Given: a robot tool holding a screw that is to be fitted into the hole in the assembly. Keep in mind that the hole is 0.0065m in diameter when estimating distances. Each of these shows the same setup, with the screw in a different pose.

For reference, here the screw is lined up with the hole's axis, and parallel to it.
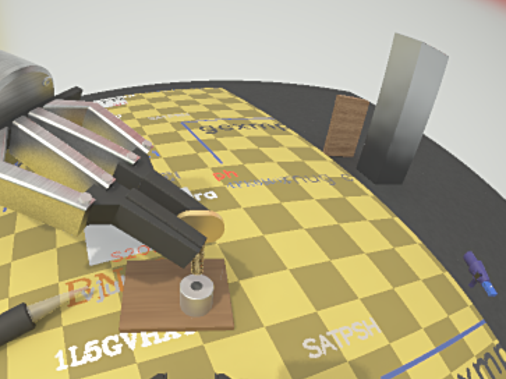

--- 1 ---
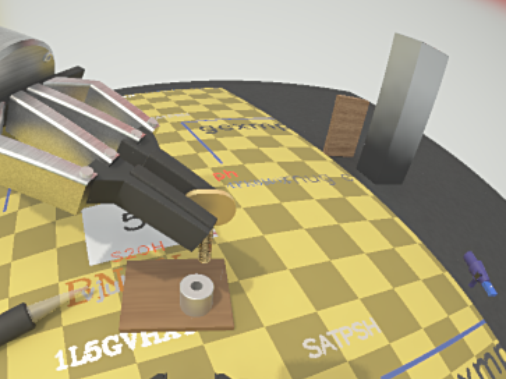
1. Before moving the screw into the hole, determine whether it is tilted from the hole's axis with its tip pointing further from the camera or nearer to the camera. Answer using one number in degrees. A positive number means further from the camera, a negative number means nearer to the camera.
-2.2
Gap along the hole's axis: 22.5 mm

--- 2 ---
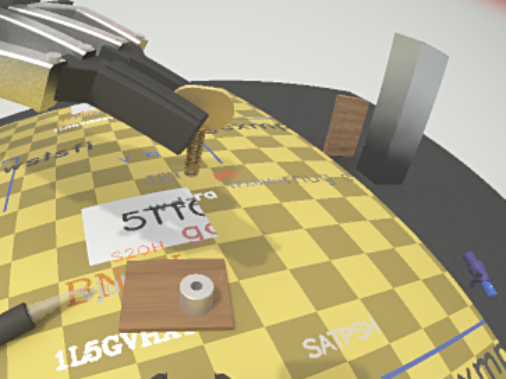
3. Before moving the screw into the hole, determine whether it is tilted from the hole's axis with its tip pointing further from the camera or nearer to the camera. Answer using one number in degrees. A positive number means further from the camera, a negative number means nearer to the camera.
1.9
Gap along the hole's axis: 63.4 mm

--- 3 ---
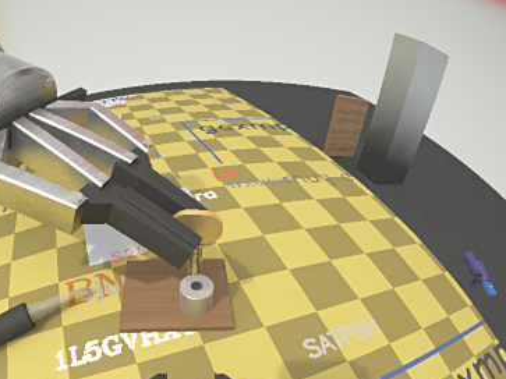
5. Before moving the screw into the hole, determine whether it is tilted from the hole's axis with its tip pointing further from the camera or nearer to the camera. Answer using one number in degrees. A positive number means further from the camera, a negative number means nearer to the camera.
0.7
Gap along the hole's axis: 13.2 mm
